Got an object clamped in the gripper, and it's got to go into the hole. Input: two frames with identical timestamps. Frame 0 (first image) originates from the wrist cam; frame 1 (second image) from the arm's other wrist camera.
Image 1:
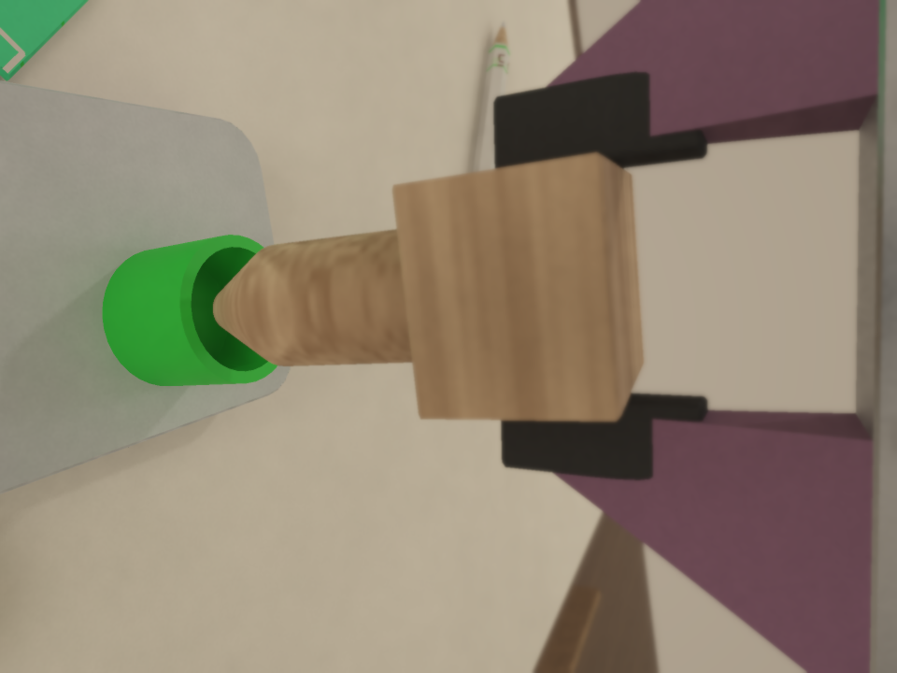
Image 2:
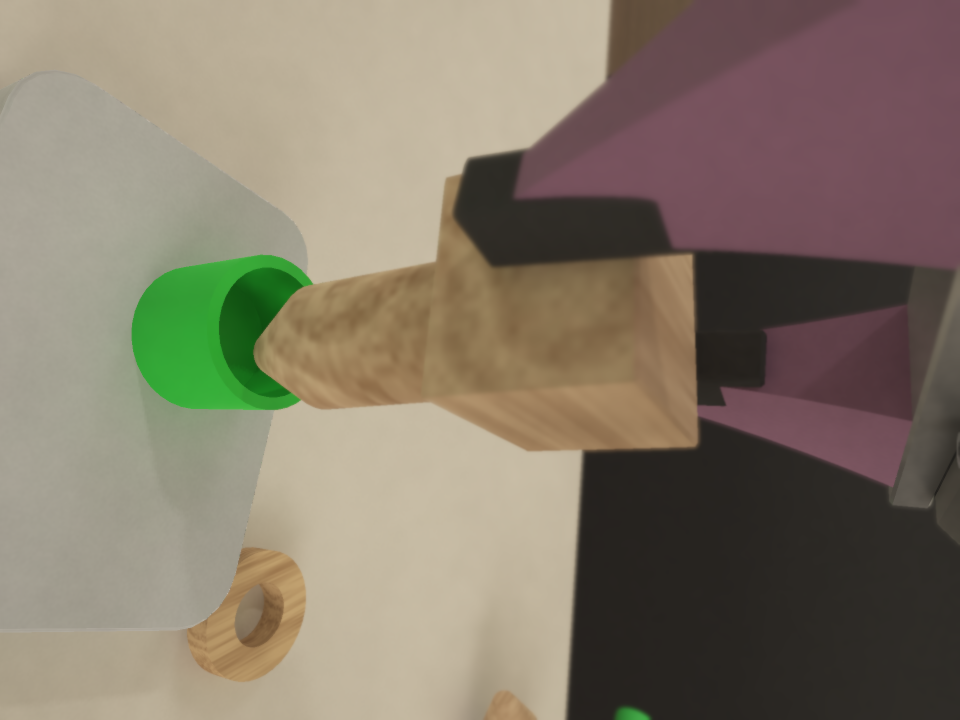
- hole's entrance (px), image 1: (242, 309)
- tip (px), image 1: (226, 309)
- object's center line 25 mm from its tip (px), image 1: (347, 300)
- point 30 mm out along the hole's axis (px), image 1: (378, 294)
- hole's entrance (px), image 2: (274, 332)
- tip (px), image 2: (268, 354)
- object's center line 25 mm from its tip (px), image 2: (385, 338)
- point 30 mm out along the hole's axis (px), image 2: (410, 322)
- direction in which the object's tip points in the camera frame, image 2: [-0.88, 0.09, 0.47]
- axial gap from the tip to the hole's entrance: 0.4 mm
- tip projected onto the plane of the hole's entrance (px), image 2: (266, 354)
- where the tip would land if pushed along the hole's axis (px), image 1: (225, 310)
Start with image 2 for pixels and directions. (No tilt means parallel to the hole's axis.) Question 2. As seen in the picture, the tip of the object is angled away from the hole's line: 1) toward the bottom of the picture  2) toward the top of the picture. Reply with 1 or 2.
1
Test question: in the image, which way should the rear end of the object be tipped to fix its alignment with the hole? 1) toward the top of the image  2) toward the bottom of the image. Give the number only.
2
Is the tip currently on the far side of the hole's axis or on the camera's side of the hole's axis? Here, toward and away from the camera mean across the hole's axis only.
camera's side
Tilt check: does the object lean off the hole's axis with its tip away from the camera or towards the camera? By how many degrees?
3.3 deg towards
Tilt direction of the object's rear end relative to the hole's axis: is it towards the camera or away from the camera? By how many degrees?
3.3 deg away
